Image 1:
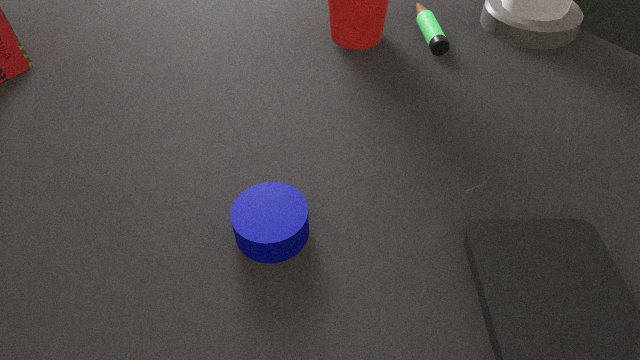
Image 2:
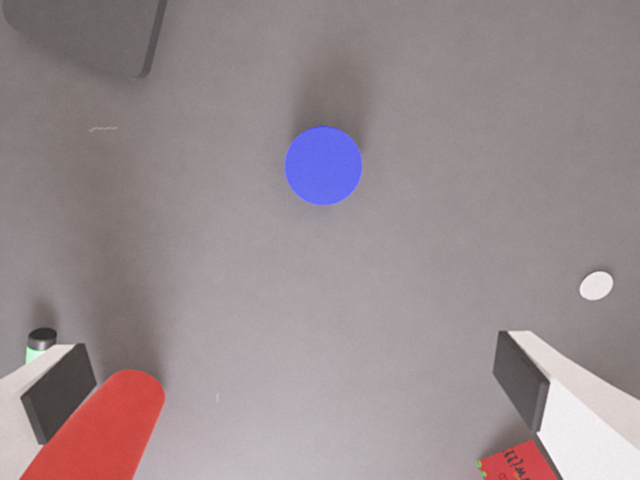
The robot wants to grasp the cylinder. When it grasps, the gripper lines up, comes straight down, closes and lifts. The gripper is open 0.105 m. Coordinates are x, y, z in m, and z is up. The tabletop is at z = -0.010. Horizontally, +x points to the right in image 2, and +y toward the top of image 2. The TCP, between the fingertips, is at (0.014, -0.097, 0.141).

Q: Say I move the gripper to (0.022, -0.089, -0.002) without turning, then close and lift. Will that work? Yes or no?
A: No

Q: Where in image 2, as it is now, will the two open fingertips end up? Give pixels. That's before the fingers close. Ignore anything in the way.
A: (238, 205) and (404, 199)

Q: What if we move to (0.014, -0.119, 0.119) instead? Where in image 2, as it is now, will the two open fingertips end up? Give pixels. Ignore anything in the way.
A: (144, 374) and (454, 365)

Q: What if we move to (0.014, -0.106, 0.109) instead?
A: (152, 324) and (448, 315)

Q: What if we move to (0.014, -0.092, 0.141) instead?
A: (88, 348) and (497, 335)

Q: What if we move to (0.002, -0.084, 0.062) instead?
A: (165, 227) and (393, 219)

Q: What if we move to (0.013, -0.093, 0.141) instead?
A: (82, 349) and (490, 337)

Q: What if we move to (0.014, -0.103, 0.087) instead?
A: (175, 289) and (431, 281)

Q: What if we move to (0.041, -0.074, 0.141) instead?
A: (180, 282) and (622, 267)
